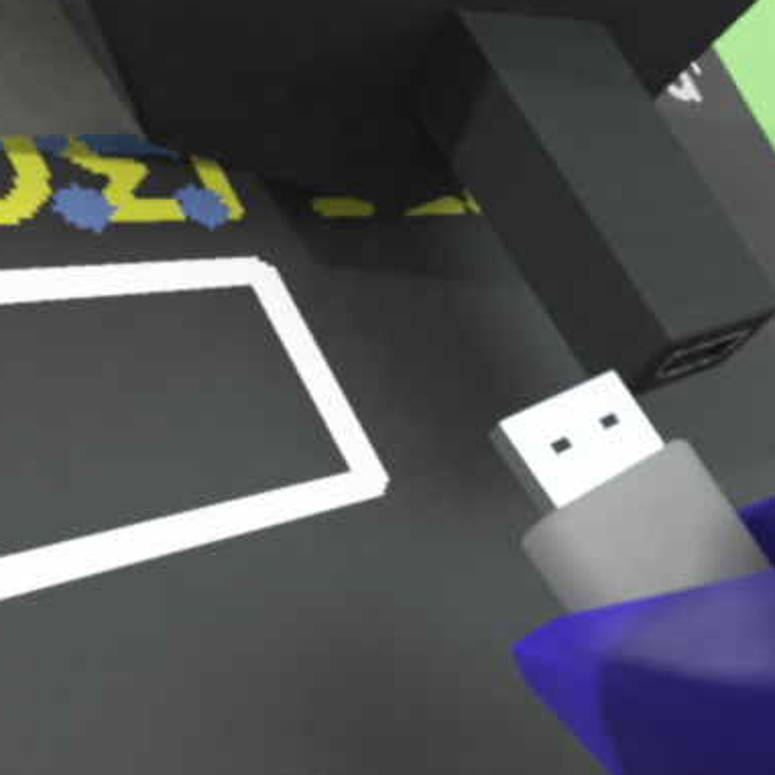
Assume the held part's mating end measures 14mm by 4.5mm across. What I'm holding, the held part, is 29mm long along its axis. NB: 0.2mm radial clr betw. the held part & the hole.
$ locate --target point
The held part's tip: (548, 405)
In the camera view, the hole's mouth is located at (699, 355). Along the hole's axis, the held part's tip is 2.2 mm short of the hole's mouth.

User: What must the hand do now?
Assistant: Swing the held part's back end 4° to the near side, pivoting on its tip. Twist it 5° clockwise, as seen from its back end. Move the held part 16.2 mm right and 28.4 mm to the far side. Then push it straight in.
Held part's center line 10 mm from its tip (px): (610, 495)
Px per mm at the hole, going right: 8.1
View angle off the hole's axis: 78°
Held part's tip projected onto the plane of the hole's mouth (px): (534, 384)
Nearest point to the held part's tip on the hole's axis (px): (709, 370)
